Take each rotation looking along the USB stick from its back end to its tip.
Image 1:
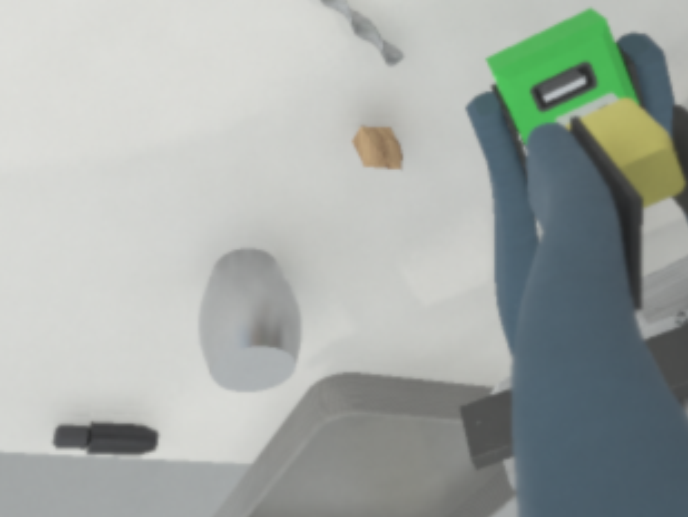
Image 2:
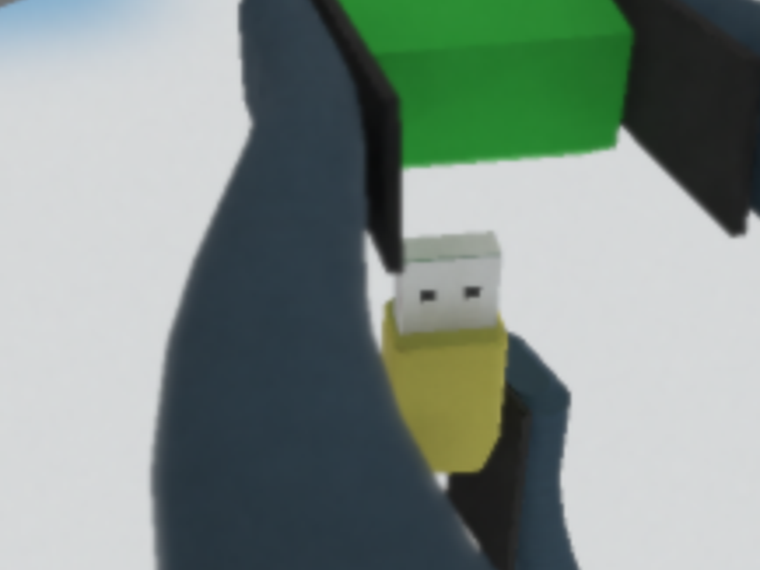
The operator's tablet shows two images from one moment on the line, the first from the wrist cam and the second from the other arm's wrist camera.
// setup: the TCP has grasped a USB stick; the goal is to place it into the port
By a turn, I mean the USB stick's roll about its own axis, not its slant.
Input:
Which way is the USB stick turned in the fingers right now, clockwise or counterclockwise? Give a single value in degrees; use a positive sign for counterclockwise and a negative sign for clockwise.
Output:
19.7
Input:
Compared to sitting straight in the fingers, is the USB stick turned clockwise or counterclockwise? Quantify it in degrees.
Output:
counterclockwise, 19.7 degrees
